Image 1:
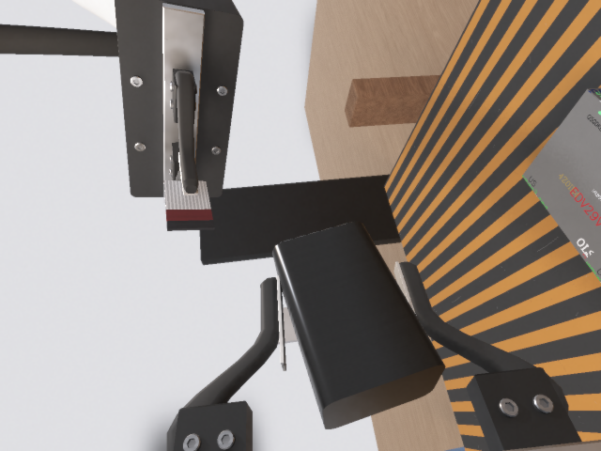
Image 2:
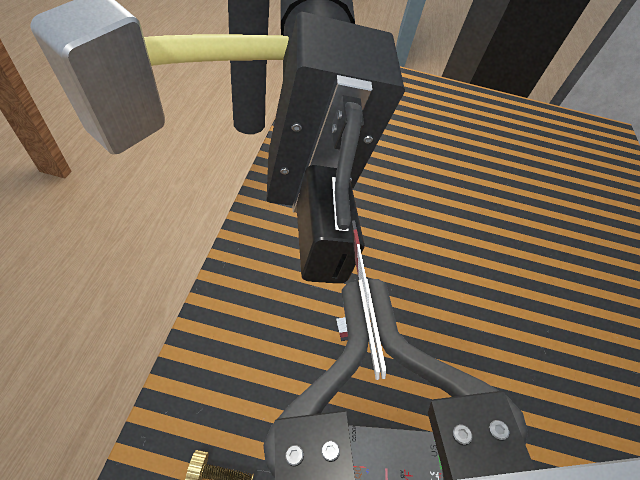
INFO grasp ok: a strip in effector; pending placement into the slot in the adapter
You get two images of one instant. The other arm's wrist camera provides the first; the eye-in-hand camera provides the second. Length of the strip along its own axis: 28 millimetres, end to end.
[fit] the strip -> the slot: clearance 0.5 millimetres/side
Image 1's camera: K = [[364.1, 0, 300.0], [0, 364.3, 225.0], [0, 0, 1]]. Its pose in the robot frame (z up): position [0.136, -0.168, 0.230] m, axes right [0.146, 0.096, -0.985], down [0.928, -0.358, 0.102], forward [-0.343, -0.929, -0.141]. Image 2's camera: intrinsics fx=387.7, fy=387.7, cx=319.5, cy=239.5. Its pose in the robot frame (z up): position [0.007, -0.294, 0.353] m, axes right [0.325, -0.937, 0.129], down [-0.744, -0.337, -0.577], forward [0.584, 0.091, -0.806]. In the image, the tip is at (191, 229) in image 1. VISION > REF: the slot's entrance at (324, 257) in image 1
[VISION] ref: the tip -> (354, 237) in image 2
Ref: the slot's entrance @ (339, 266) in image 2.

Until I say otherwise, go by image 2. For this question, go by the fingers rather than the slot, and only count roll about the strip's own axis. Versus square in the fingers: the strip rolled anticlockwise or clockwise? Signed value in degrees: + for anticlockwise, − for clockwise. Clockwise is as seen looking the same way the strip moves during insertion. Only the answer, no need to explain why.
0
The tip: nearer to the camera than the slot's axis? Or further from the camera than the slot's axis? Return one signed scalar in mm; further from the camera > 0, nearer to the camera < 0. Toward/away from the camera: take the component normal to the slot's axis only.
-42.7
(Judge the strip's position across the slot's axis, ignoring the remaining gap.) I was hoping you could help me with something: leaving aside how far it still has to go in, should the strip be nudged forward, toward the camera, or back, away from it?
back
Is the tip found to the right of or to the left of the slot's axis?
right
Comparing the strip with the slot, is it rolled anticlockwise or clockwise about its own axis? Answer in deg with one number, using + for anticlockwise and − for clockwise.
20
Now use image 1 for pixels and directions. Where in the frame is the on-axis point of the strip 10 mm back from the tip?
(188, 210)
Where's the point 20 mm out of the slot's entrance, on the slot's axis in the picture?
(307, 219)
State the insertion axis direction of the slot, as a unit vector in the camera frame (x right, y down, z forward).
[0.29, 0.69, -0.66]
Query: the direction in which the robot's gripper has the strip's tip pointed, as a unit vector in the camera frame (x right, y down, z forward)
[0.29, 0.69, -0.66]
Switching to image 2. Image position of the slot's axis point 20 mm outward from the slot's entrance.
(345, 304)
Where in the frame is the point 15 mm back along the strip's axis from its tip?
(361, 273)
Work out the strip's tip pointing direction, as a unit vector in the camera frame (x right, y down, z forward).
[-0.09, -0.74, 0.66]
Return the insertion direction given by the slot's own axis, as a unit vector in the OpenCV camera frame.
[-0.09, -0.74, 0.66]
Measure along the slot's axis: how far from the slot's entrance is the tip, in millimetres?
21.4 mm
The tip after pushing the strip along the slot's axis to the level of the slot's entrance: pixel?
(345, 194)
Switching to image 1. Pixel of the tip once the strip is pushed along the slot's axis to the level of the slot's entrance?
(197, 276)
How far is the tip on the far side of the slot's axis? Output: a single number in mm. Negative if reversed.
-10.2
